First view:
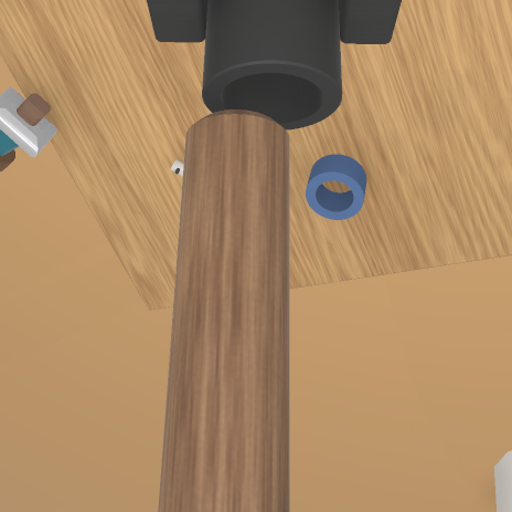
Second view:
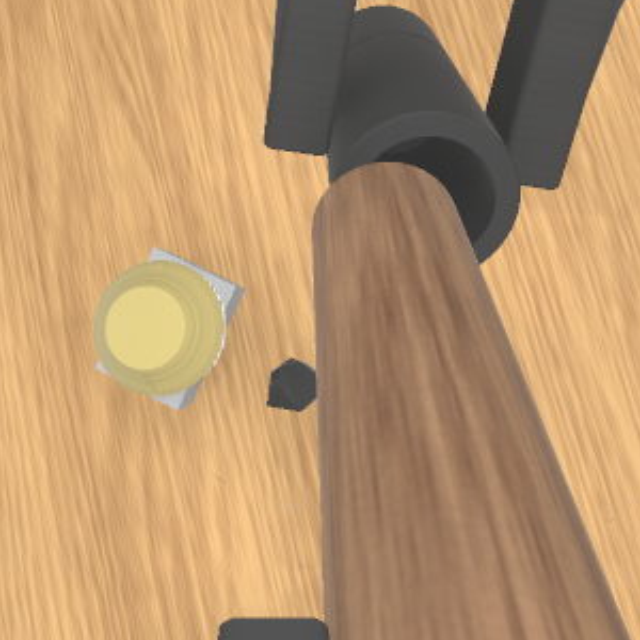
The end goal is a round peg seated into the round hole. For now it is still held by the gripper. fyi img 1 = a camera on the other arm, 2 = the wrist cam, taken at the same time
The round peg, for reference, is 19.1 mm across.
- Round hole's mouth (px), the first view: (271, 99)
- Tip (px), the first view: (238, 128)
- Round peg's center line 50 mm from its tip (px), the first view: (227, 418)
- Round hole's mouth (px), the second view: (426, 201)
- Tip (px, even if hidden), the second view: (383, 222)
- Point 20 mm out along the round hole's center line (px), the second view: (450, 274)
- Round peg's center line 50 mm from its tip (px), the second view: (443, 506)
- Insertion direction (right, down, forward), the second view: [0.00, -0.39, 0.92]
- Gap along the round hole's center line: 5 mm
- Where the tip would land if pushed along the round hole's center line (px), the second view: (379, 205)
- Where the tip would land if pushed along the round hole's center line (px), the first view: (239, 103)

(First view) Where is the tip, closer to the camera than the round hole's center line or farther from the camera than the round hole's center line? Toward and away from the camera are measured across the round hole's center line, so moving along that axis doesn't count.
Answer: Farther

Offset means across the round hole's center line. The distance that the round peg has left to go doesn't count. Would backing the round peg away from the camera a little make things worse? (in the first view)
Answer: Yes
